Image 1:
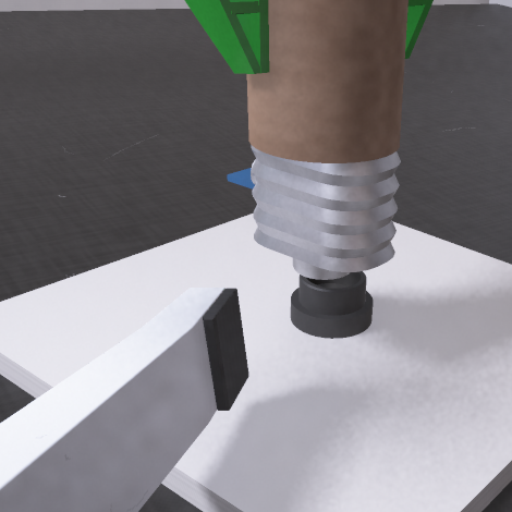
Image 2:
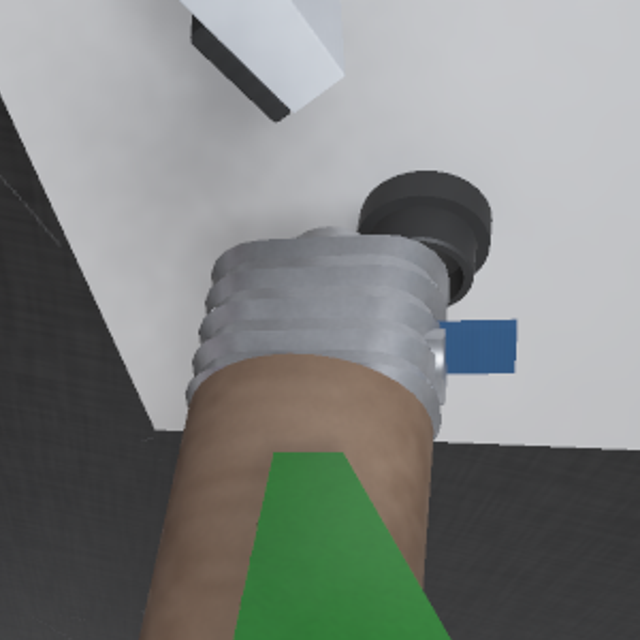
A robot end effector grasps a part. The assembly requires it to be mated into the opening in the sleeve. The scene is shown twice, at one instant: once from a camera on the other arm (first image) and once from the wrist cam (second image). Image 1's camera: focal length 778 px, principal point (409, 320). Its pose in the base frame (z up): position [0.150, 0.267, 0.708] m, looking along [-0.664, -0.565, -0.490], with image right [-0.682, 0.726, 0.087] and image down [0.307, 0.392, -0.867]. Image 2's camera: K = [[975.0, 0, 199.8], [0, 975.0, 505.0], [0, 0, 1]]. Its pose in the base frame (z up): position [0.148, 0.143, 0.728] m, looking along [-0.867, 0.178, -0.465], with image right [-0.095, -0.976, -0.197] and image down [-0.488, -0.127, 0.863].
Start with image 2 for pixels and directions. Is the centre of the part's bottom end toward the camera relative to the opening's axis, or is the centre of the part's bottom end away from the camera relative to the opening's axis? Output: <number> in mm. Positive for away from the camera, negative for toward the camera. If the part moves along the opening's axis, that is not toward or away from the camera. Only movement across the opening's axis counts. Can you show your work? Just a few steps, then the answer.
Image 2: leading end at (332, 260), opening at (417, 278)
Image 1: leading end at (323, 267), opening at (333, 275)
Let g be the gap along the axis, d the offset away from image 2's camera, and s the offset to the right in image 2
s ≈ -12.3 mm
In image 2 it looks -1.5 mm out along the axis: 0.74 g + 0.67 d + 0.04 s = -1.5
In image 1 it looks -2.2 mm across the axis (right is positive): 0.76 d - 0.65 s = -2.2
Solving: g = 10.8 mm, d = -13.4 mm
Final answer: -13.4

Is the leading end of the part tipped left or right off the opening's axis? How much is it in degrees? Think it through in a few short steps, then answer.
Leading end at (332, 260)
20 mm back along its center line: (315, 378)
If it were straight, that would be at (311, 378)
The difference has a component of 4.4 px right
At about 7.91 px/mm, that's 4.4 / 7.91 = 0.6 mm
Its rear end leans asin(0.6 / 20) = 2° that way, so its leading end points left
Final answer: Left, 2°
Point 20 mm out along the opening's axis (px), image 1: (336, 198)
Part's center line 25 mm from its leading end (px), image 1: (324, 154)
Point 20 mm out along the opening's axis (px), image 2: (404, 384)
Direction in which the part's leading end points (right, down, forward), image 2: [0.17, -0.87, 0.47]
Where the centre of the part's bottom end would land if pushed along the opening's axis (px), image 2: (343, 203)
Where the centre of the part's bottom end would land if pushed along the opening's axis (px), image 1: (321, 311)
